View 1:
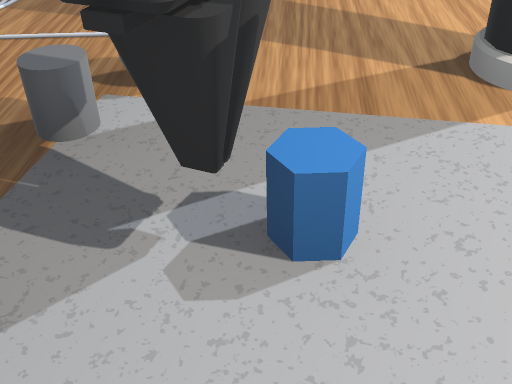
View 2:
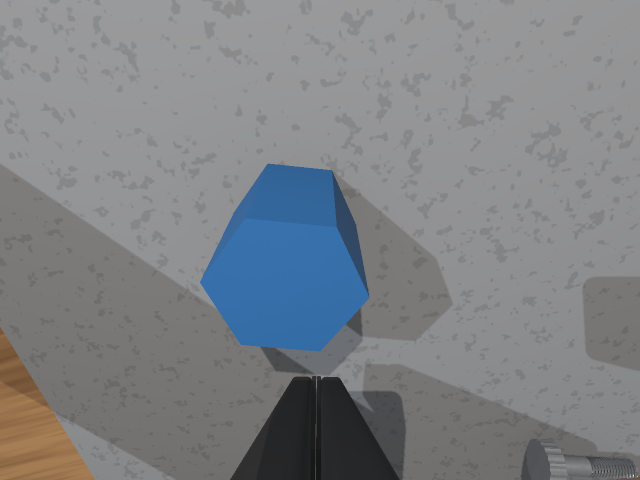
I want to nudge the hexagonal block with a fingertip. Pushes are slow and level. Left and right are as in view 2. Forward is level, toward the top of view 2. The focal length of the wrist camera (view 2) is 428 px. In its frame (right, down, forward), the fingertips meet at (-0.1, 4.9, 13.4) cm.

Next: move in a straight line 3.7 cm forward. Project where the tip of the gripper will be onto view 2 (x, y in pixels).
(315, 295)

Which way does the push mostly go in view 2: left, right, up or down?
up

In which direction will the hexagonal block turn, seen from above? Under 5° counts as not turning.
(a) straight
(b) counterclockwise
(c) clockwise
b
